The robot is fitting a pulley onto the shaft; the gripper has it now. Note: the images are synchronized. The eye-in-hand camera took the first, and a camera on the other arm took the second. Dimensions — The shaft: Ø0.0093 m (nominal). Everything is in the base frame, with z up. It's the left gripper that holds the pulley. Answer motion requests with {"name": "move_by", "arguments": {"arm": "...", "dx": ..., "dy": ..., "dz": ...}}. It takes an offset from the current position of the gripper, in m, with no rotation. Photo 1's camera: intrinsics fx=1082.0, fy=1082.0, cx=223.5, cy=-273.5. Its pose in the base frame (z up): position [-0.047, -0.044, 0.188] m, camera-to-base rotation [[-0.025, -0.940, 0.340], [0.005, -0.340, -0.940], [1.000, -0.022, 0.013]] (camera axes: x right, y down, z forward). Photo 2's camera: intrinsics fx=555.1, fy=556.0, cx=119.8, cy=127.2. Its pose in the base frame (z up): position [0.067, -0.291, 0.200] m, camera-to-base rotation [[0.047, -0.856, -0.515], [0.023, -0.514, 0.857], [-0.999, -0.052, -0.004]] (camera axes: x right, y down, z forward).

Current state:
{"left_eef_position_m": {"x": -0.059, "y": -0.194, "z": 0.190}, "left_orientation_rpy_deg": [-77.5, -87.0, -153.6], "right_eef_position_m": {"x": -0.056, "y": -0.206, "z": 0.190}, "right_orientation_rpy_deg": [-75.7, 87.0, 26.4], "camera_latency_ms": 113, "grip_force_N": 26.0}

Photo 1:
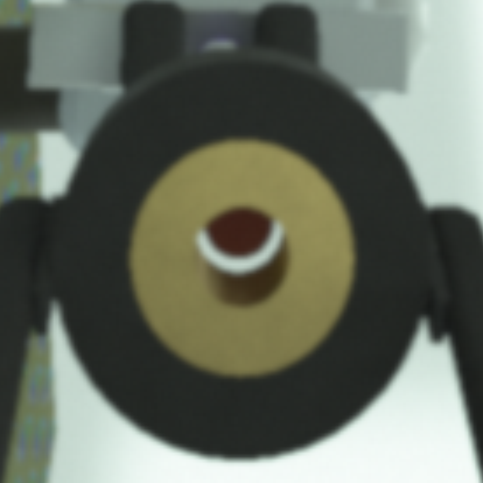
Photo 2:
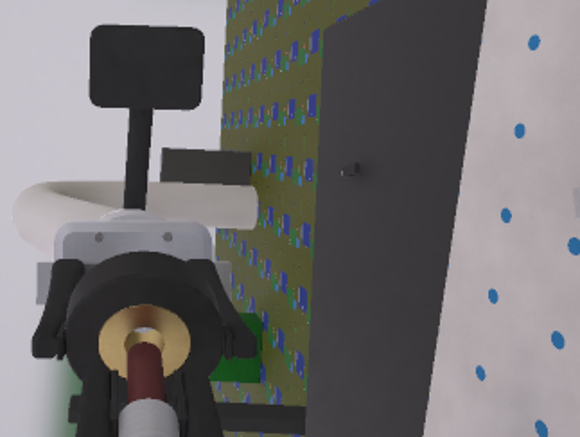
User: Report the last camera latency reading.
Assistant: 113 ms
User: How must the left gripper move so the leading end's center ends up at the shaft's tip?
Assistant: {"name": "move_by", "arguments": {"arm": "left", "dx": 0.000, "dy": -0.004, "dz": 0.000}}
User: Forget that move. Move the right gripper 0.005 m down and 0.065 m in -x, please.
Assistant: {"name": "move_by", "arguments": {"arm": "right", "dx": -0.065, "dy": 0.000, "dz": -0.005}}
